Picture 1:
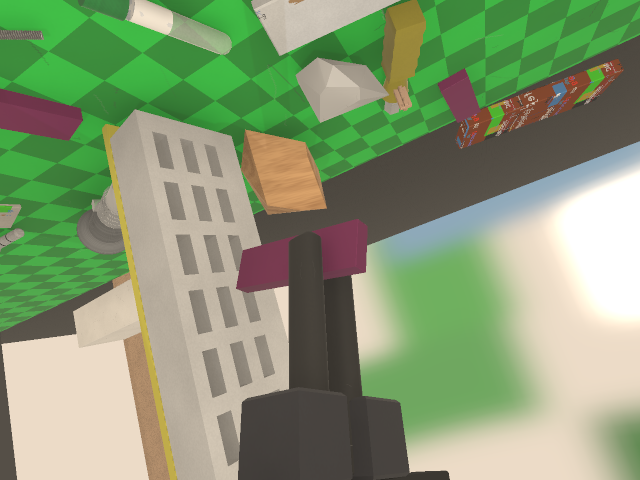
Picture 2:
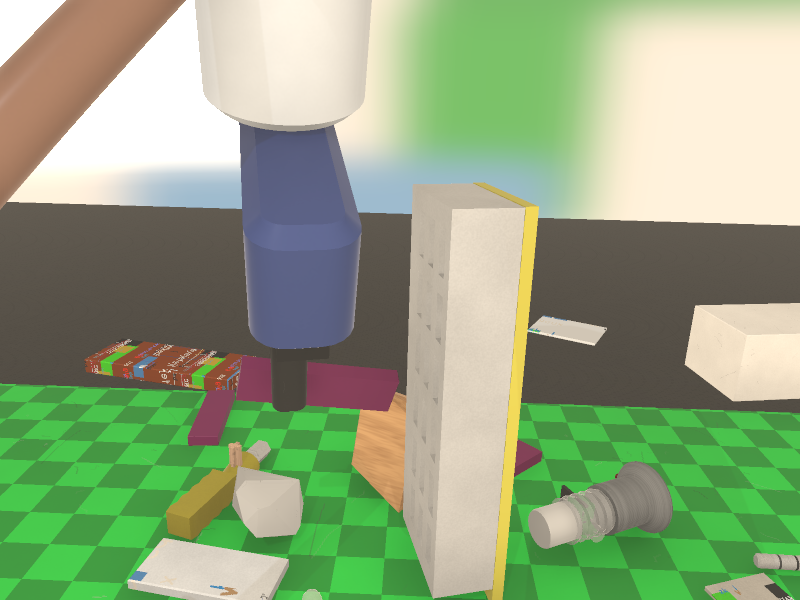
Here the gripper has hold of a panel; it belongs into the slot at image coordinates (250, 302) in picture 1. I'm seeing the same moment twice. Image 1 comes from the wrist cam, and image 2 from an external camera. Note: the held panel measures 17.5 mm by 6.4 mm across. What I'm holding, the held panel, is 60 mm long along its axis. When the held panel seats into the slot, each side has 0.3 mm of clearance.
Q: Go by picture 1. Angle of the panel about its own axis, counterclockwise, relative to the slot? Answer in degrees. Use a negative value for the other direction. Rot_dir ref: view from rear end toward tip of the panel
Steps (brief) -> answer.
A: Across its tip, its midline runs from [241, 291] to [247, 252]
Matched to the slot, that would run from [247, 291] to [242, 251]
So it's rolled about 22° clockwise
So: -22
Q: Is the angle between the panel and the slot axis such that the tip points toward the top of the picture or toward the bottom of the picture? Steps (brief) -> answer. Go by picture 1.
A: Tip at [244, 271]
50 mm back along its center line: [337, 250]
If it were straight, that would be at [332, 226]
The difference has a component of 24.0 px toward the bottom of the picture
At about 2.79 px/mm, that's 24.0 / 2.79 = 8.6 mm
Its rear end leans asin(8.6 / 50) = 10° that way, so its tip points toward the top of the picture
So: up
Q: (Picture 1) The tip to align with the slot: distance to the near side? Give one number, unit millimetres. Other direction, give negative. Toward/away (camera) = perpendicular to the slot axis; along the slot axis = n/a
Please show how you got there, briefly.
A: Picture 1: tip at [244, 271], slot at [250, 302]
Picture 2: tip at [392, 391], slot at [417, 352]
Let g be the gap along the axis, d the offset away from picture 1's camera, and s the offset downward in picture 1
s ≈ -13.8 mm
In picture 1 it looks 2.6 mm out along the axis: 0.68 g + 0.74 d + 0.04 s = 2.6
In picture 2 it looks 11.1 mm out along the axis: 0.97 g + 0.24 d - 0.04 s = 11.1
Solving: g = 12.7 mm, d = -7.4 mm
So: -7.4
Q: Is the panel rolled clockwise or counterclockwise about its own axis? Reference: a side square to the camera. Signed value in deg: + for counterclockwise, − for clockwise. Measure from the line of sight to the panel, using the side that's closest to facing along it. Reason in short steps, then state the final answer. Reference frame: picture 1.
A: Across its tip, its midline runs from [241, 291] to [247, 252]
Square to the camera, that would run from [249, 291] to [240, 251]
So it's rolled about 28° clockwise
So: -28
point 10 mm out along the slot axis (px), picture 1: [264, 296]
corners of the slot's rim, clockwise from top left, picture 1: [240, 284], [251, 283], [261, 320], [250, 322]
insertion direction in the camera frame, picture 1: [-0.74, 0.36, 0.56]
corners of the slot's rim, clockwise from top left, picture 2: [416, 328], [420, 334], [419, 375], [415, 368]
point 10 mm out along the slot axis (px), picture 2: [394, 353]
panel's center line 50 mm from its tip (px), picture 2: [266, 380]
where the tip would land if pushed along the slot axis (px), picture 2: [423, 388]
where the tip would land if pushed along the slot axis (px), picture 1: [227, 280]
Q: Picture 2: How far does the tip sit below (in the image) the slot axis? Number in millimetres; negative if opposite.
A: +15.0
